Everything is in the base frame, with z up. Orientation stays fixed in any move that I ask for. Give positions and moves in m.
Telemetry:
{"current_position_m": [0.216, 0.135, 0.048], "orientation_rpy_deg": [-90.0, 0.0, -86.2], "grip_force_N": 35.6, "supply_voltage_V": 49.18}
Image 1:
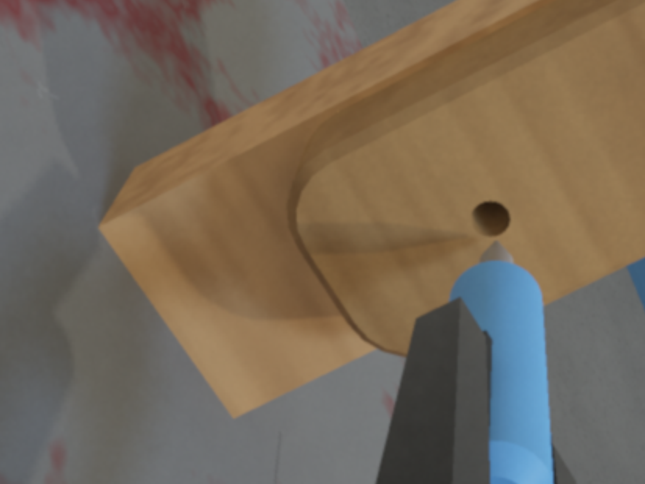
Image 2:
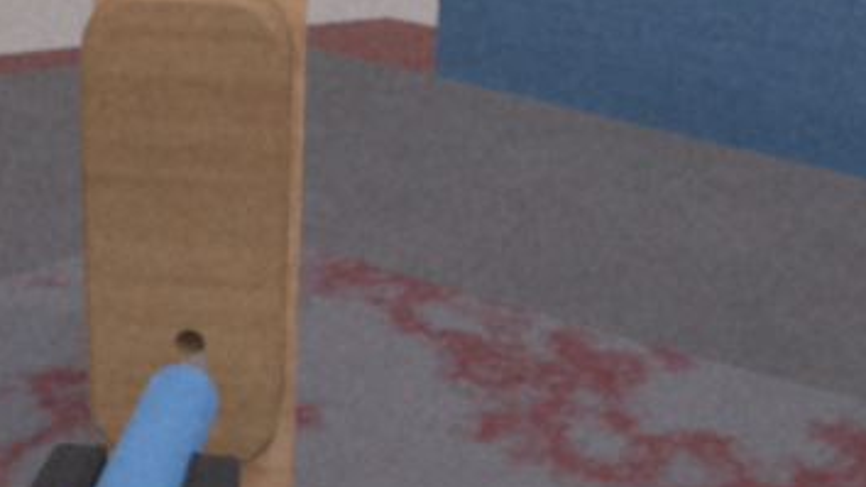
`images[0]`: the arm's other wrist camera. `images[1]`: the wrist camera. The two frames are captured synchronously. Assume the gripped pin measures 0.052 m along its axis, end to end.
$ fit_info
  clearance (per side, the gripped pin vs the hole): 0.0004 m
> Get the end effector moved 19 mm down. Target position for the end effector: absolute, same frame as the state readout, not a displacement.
[0.216, 0.135, 0.029]
